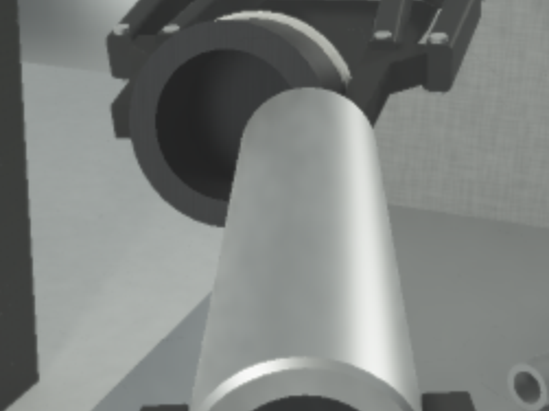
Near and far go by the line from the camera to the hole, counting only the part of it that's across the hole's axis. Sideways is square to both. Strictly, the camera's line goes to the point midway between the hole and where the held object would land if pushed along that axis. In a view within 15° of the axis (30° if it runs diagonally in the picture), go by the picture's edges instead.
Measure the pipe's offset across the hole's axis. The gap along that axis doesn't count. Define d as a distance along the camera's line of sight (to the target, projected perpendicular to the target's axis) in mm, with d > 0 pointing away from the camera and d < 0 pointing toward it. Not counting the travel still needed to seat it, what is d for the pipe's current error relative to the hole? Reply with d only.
-16.4

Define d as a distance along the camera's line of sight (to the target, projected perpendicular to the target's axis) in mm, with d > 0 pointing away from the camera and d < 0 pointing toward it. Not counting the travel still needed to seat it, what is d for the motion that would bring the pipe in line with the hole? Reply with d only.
16.4

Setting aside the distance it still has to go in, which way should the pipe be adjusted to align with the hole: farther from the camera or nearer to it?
Farther

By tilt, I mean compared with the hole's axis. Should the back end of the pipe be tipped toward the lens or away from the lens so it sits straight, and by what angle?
Away from the lens, 6°

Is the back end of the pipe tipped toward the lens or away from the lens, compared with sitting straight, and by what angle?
Toward the lens, 6°

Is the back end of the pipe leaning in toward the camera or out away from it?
toward

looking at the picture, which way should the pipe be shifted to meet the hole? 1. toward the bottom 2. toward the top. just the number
2

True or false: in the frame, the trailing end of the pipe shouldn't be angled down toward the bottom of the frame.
True

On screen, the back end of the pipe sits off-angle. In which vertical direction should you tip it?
Up

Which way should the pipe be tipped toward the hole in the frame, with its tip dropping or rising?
dropping
